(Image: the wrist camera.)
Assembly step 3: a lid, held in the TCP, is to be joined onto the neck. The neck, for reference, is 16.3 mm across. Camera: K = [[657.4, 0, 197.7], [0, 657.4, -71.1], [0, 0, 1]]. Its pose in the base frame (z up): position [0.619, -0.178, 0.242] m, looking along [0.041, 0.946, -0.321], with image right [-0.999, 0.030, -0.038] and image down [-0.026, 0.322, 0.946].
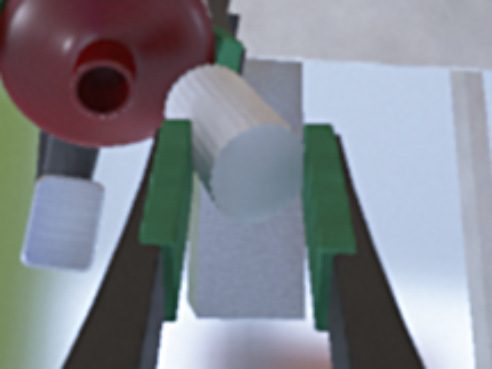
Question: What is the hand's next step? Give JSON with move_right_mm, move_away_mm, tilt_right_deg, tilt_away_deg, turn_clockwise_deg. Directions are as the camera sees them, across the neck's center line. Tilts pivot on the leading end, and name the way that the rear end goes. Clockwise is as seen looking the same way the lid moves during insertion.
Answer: {"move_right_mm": -25.6, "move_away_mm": -3.6, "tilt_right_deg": -14, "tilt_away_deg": 6, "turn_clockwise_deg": 0}
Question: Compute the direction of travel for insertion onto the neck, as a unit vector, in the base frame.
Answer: [0.13, 0.81, -0.57]
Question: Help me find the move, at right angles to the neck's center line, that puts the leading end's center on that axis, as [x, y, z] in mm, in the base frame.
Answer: [25.4, -4.4, -0.5]
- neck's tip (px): (102, 89)
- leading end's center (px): (207, 106)
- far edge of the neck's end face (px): (104, 118)
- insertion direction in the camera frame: [-0.08, -0.28, 0.96]
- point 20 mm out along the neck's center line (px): (97, 137)
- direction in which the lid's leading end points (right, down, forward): [-0.32, -0.17, 0.93]
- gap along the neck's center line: 4.4 mm
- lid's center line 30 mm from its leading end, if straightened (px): (221, 186)
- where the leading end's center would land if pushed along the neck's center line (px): (205, 97)
